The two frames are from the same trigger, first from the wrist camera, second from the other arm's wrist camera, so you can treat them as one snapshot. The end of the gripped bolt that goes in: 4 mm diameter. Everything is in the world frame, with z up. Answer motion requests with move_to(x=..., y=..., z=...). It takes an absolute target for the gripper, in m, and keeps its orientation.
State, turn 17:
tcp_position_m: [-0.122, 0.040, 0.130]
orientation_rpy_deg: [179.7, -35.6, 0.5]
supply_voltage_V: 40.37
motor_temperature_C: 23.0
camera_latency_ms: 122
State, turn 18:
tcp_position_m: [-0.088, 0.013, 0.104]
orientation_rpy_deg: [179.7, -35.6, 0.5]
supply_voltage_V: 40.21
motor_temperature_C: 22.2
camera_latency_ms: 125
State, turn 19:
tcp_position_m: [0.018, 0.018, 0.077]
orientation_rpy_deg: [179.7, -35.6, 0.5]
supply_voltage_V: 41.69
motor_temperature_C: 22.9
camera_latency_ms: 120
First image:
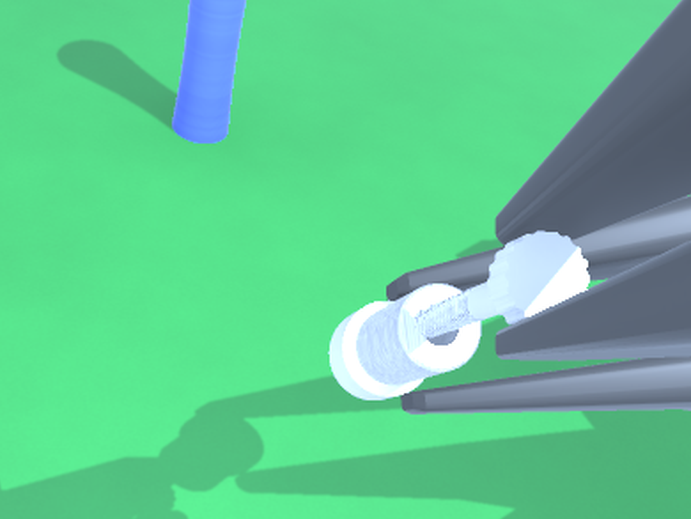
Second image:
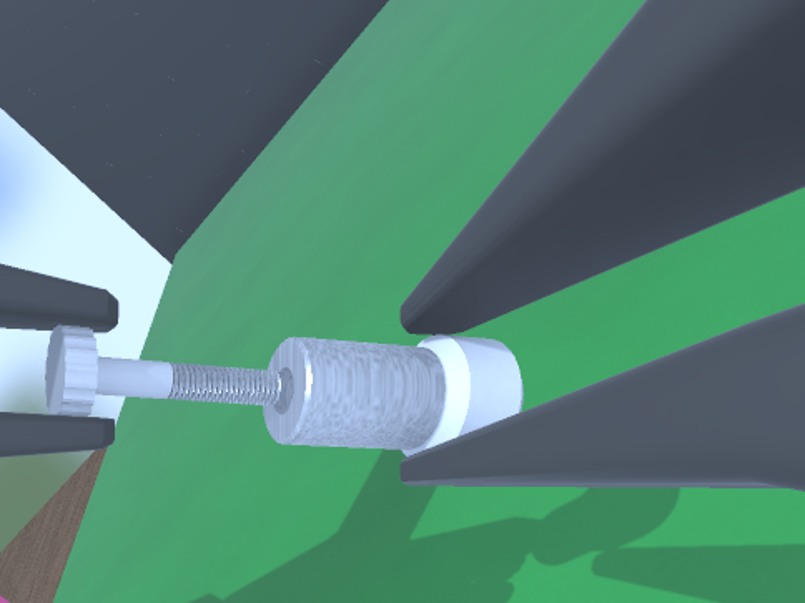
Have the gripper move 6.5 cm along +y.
move_to(x=0.018, y=0.083, z=0.077)

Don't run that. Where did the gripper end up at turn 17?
[-0.122, 0.040, 0.130]
